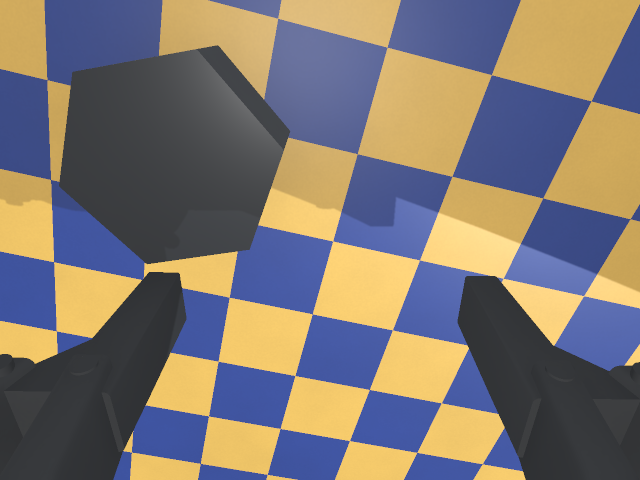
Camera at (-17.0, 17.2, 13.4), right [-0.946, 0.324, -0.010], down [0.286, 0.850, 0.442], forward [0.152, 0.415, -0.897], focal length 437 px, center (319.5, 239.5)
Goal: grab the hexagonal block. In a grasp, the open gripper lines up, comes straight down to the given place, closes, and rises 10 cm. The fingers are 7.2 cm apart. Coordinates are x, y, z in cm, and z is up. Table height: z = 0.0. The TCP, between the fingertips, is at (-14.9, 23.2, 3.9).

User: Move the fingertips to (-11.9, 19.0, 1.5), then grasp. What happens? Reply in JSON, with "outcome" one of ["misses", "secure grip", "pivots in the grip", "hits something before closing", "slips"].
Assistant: {"outcome": "secure grip"}
